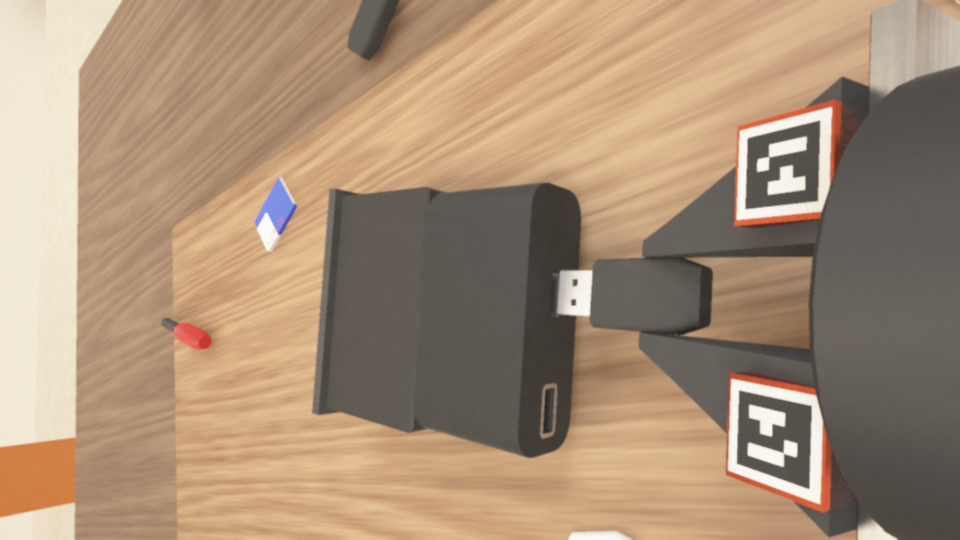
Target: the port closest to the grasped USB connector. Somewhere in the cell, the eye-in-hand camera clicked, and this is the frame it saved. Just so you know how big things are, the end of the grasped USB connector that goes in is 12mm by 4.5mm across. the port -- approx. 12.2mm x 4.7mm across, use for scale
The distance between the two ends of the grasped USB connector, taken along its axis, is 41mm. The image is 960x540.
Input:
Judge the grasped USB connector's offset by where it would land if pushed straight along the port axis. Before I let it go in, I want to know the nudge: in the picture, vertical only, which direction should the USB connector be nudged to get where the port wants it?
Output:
Down
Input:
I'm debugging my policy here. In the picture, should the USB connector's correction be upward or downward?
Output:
Downward
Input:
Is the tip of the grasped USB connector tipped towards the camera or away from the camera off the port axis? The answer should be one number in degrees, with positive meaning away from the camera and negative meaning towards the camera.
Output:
9
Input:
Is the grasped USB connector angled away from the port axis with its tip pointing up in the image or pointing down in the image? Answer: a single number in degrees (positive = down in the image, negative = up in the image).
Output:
1
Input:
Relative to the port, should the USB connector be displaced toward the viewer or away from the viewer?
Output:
Away from the viewer
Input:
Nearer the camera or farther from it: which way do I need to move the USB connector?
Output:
Farther from it.
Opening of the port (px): (555, 295)
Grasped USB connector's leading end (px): (563, 292)
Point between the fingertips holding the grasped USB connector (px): (646, 294)
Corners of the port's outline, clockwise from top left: (552, 273), (560, 274), (558, 316), (549, 316)
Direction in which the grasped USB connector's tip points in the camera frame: [-0.66, 0.01, 0.75]
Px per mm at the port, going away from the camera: 1.9
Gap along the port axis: 5 mm
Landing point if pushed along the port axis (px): (547, 292)
